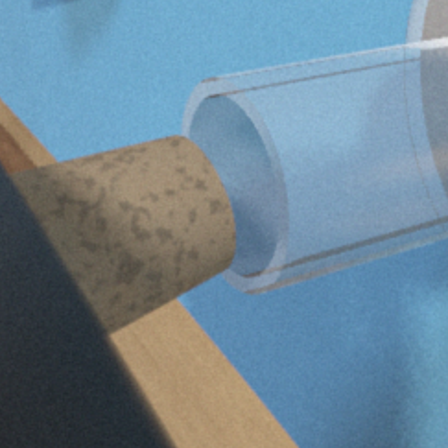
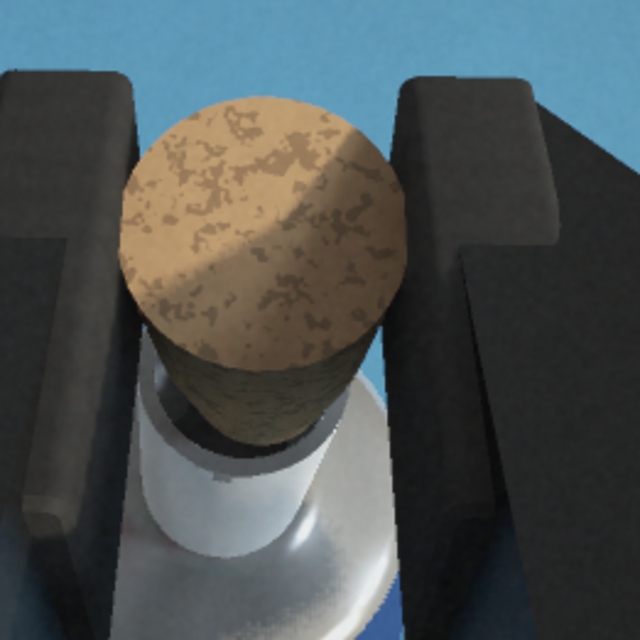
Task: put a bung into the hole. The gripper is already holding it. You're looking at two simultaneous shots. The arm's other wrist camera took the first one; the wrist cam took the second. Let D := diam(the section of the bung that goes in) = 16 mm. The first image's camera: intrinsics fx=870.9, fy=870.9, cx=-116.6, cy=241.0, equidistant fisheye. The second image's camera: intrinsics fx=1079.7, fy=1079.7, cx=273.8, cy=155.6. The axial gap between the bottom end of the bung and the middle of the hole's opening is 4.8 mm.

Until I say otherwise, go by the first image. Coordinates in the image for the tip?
(195, 204)
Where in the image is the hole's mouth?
(230, 186)
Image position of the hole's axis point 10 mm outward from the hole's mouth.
(129, 209)
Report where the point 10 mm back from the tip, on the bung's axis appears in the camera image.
(92, 244)
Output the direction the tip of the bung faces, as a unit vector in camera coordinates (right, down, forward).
[0.94, -0.34, 0.09]
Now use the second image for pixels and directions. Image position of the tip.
(261, 373)
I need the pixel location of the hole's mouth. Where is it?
(244, 367)
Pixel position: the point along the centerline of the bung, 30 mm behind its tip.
(263, 255)
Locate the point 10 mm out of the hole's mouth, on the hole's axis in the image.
(253, 326)
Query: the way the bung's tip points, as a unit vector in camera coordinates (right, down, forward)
[-0.01, 0.42, 0.91]
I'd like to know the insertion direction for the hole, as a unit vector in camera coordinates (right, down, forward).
[-0.09, 0.51, 0.85]
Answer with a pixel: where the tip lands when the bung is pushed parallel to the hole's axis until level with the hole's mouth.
(257, 391)
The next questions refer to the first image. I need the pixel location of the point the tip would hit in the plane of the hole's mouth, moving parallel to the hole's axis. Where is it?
(243, 192)
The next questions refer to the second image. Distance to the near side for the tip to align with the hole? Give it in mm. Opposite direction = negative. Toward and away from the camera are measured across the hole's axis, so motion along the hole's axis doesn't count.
-1.9
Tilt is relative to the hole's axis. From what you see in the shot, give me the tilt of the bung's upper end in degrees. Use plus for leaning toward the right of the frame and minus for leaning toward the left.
-3°
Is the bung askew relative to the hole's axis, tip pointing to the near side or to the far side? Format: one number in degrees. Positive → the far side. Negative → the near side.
7
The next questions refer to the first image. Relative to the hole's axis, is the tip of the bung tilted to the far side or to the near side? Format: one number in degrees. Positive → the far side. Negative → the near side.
1
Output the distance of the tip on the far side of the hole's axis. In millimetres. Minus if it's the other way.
-2.3
